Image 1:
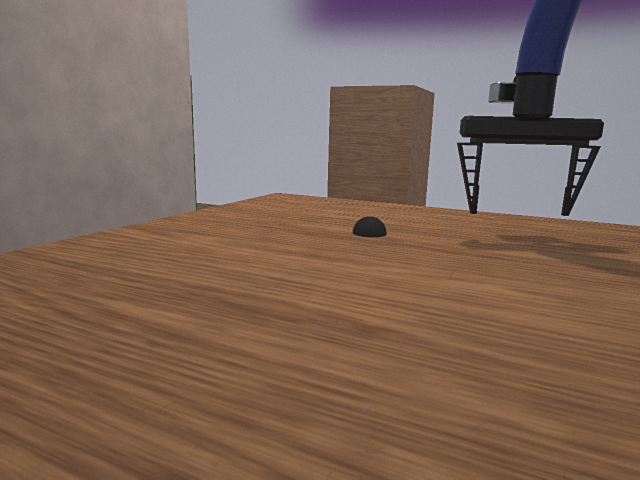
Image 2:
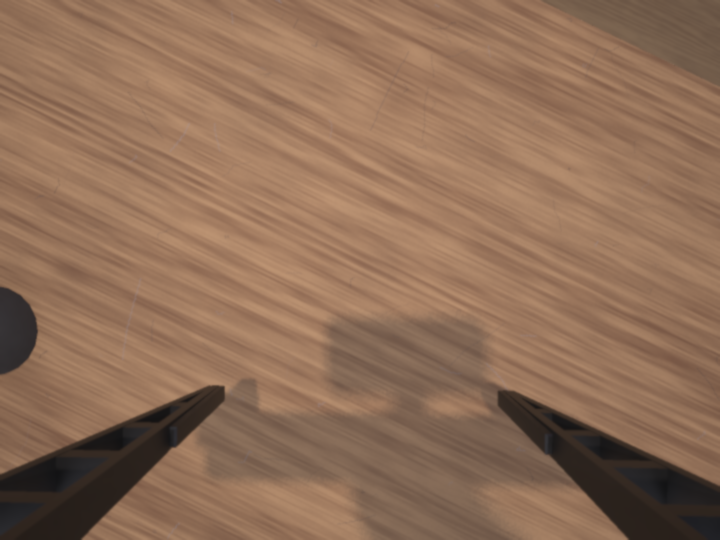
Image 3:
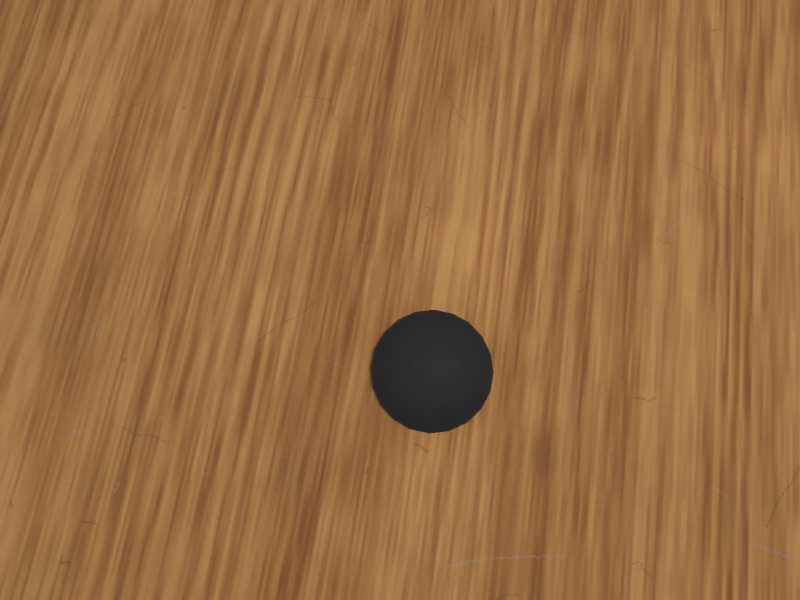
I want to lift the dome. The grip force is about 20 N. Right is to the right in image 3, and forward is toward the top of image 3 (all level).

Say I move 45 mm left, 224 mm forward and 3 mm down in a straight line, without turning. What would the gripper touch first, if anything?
Nothing
